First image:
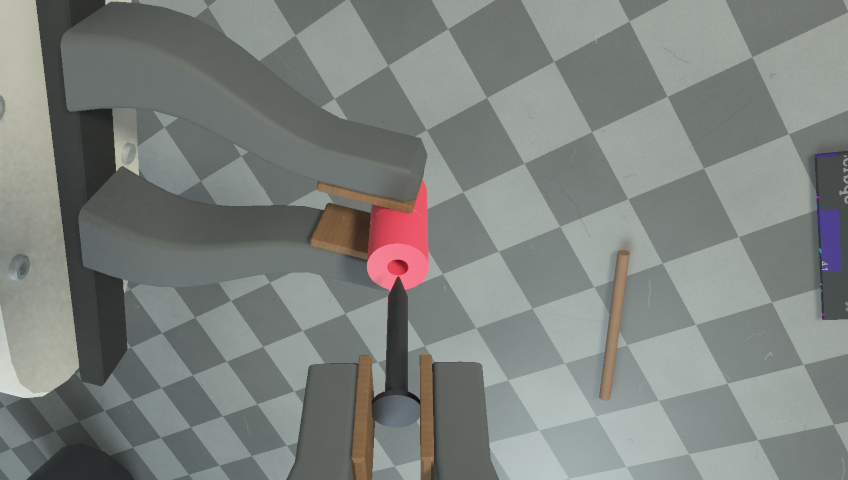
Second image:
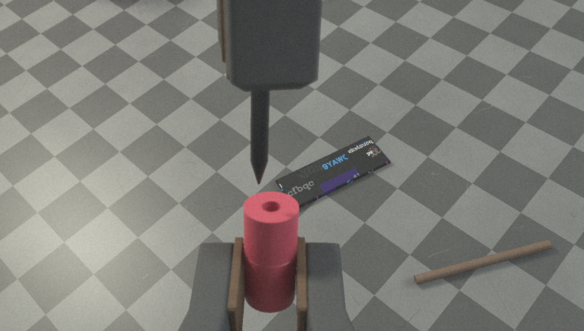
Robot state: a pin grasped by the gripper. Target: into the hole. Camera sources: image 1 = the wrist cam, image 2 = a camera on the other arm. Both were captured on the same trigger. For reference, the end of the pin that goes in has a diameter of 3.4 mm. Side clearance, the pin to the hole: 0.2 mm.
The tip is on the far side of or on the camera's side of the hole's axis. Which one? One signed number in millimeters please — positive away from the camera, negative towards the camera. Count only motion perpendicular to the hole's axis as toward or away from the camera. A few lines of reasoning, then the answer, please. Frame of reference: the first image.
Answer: The first image: tip at (398, 277), hole at (397, 267)
The second image: tip at (258, 183), hole at (271, 206)
Let g be the gap along the axis, d the offset away from the first image's camera, and s the offset to the right in the first image
s ≈ 0.1 mm
In the first image it looks 1.7 mm out along the axis: 0.65 g + 0.76 d = 1.7
In the second image it looks -2.5 mm across the axis (right is positive): 0.99 d - 0.13 s = -2.5
Solving: g = 5.6 mm, d = -2.5 mm
=> -2.5

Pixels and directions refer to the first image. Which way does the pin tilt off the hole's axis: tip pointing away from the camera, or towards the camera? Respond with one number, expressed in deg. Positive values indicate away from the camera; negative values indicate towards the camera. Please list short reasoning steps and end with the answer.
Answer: Tip at (398, 277)
20 mm back along its center line: (396, 364)
If it were straight, that would be at (396, 363)
The difference has a component of 1.2 px away from the camera
At about 4.39 px/mm, that's 1.2 / 4.39 = 0.3 mm
Its tail end leans asin(0.3 / 20) = 1° that way, so its tip points towards the camera
=> -1
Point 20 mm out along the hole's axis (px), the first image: (395, 348)
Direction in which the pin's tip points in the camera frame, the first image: [-0.01, -0.64, 0.77]
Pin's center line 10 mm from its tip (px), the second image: (259, 137)
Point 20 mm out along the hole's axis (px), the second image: (272, 115)
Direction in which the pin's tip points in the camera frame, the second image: [-0.04, 0.87, 0.49]
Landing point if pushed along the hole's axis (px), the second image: (258, 206)
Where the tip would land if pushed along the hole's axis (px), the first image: (398, 257)

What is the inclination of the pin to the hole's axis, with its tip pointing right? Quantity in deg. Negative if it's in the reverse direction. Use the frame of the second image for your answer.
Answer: -1
